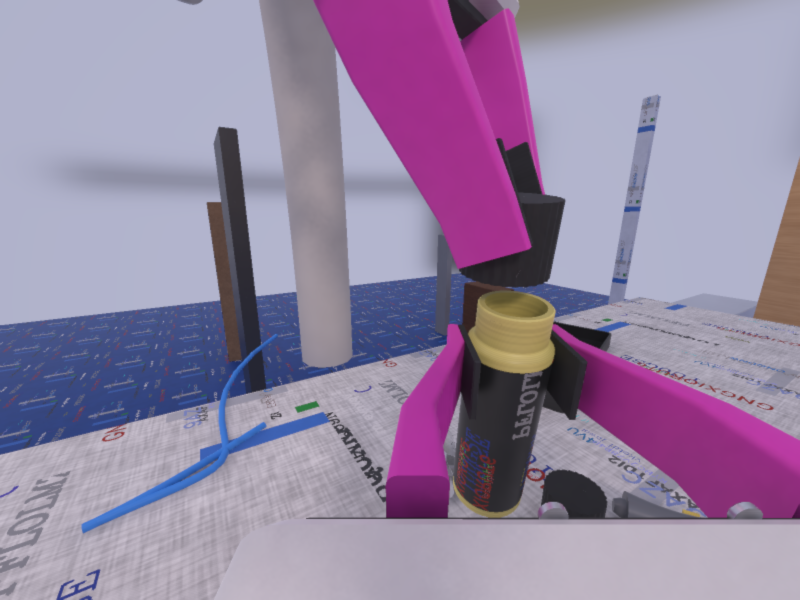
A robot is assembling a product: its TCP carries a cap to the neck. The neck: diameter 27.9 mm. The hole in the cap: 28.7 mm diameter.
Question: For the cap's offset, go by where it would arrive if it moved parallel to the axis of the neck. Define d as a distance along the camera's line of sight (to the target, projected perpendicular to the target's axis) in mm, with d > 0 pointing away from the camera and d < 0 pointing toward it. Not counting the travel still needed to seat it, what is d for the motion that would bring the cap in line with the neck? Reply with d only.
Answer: -3
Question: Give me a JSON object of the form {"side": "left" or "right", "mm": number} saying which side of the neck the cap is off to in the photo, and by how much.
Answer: {"side": "left", "mm": 6}
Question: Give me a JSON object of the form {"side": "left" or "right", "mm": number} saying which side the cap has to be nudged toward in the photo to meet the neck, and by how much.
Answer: {"side": "right", "mm": 6}
